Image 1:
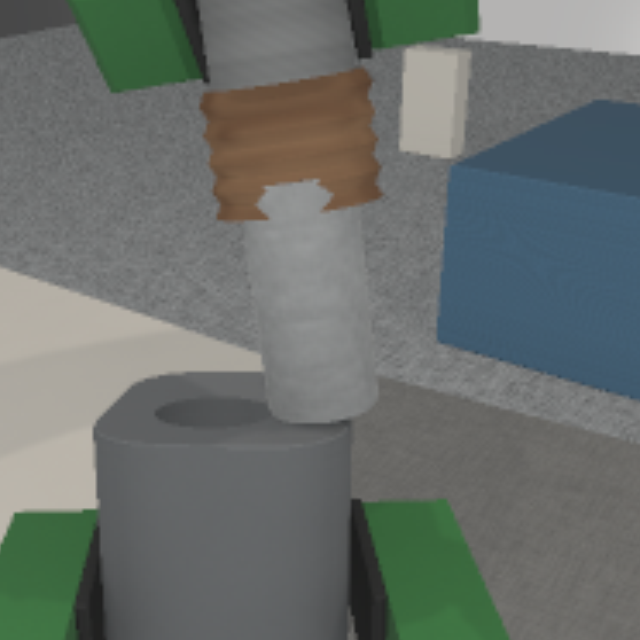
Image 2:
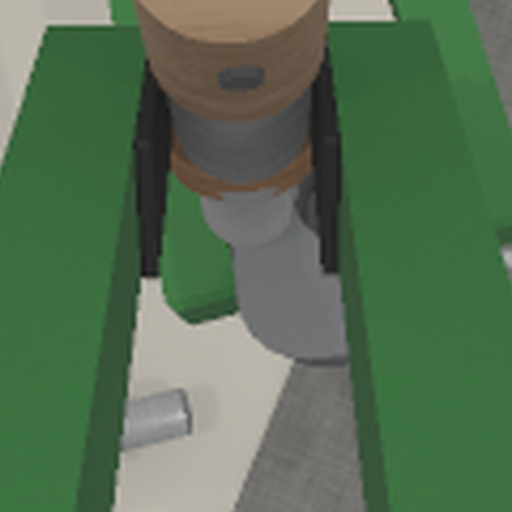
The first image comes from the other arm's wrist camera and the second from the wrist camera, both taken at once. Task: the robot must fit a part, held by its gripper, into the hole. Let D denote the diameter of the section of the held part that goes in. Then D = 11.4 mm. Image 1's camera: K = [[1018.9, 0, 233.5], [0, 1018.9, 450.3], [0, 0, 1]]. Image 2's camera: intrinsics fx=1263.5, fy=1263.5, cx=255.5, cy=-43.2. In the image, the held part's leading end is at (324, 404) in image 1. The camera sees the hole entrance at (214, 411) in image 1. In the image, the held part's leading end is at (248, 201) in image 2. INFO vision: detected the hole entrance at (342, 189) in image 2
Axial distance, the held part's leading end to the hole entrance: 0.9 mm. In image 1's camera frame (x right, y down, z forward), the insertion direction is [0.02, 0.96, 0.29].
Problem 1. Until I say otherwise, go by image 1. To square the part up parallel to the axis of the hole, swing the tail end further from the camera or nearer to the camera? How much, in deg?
further, 4.6 degrees
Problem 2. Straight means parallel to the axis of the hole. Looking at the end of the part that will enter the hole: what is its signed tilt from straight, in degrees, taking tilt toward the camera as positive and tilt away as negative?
-4.6°
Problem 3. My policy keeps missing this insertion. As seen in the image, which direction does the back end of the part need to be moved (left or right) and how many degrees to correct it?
Right, 7.5 degrees
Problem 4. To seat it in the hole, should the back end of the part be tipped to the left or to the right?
right
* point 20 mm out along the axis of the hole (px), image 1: (209, 218)
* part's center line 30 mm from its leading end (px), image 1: (285, 103)
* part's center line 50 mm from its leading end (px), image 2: (236, 49)
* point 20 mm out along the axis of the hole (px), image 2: (330, 158)
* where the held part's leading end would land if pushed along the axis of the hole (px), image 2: (249, 202)
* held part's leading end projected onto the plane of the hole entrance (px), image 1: (323, 413)
